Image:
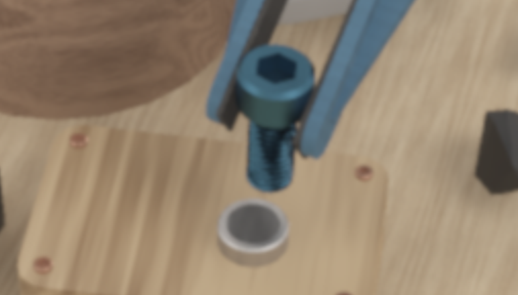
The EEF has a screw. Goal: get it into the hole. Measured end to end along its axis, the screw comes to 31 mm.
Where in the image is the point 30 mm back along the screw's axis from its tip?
(276, 72)
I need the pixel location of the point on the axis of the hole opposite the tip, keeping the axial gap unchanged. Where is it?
(253, 191)
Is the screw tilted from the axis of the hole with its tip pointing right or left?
Left
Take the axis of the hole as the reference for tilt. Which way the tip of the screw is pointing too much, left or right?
It points too much to the left.
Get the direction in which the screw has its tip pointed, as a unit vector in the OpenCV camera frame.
[-0.05, 0.66, 0.75]
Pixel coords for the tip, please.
(269, 176)
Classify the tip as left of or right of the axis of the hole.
Right
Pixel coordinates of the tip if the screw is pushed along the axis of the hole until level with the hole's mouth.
(268, 208)
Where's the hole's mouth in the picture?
(253, 223)
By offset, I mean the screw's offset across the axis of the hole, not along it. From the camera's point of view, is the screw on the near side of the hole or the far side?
The far side.
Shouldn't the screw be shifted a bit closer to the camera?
Yes
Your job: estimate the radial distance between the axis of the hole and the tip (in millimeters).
5.3 mm
